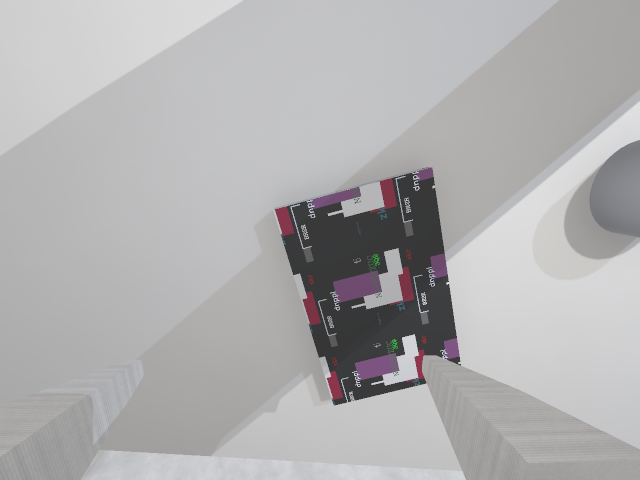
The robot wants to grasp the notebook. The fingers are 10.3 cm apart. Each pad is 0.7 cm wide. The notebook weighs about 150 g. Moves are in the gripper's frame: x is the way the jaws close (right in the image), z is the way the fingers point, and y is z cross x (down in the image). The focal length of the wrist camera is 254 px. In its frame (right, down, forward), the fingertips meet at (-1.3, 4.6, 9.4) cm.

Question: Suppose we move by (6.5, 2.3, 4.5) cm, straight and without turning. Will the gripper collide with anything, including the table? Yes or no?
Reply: No
